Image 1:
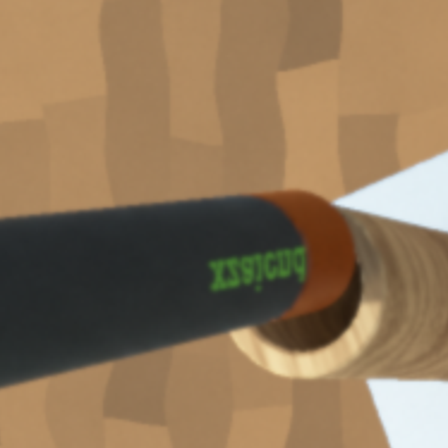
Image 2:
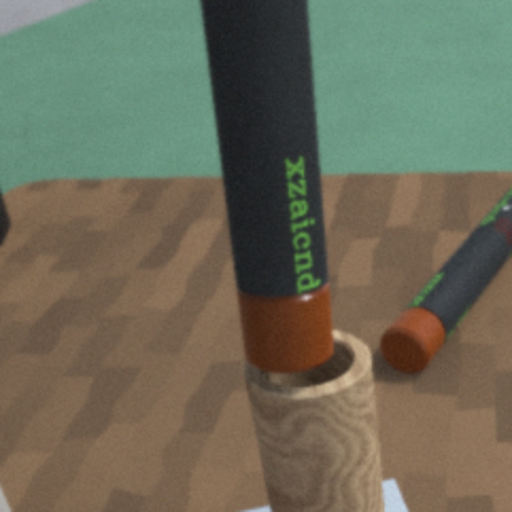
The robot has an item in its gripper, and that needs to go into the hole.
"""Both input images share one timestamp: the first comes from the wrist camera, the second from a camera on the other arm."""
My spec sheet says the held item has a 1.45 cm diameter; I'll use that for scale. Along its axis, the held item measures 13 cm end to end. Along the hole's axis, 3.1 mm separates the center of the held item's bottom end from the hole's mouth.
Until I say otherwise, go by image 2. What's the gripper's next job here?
Swing the item's rear end 3° to the left and 9° toward the viewer, pivoting on its leading end. Shift the item 2.7 mm to the right and 3.6 mm away from the viewer. Then slide it straight in.
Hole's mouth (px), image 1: (300, 288)
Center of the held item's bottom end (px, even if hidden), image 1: (301, 250)
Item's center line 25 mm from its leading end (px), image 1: (187, 270)
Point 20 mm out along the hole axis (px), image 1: (213, 276)
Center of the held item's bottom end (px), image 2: (290, 357)
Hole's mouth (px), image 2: (307, 360)
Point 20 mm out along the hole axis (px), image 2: (291, 252)
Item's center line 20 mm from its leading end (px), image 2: (278, 238)
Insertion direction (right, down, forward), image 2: [0.05, 0.79, 0.61]
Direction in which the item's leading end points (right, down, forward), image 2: [0.03, 0.88, 0.47]
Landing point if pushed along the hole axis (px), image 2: (292, 373)
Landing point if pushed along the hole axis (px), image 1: (313, 253)
